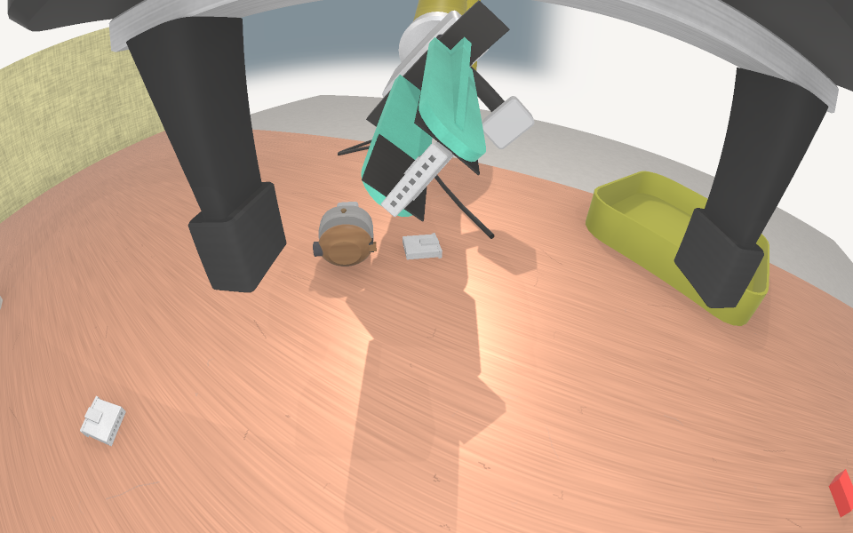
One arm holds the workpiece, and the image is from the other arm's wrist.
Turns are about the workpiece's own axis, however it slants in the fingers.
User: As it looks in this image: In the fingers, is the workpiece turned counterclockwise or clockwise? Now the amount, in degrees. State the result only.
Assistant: Counterclockwise, 5.9°
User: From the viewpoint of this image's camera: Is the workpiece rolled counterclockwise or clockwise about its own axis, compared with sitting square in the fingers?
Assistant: Counterclockwise
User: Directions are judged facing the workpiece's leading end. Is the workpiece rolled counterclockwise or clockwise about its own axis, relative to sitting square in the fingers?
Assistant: Counterclockwise
